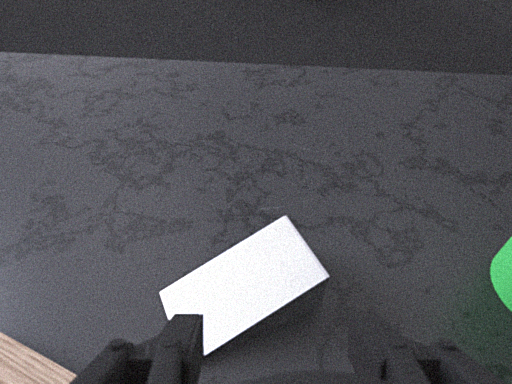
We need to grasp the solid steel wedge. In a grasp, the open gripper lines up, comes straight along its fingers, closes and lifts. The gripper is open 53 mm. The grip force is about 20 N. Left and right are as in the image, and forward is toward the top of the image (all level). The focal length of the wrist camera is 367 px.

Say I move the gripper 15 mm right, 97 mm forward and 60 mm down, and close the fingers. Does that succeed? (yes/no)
no

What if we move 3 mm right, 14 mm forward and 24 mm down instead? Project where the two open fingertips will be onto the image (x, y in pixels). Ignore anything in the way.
[218, 325] and [338, 326]
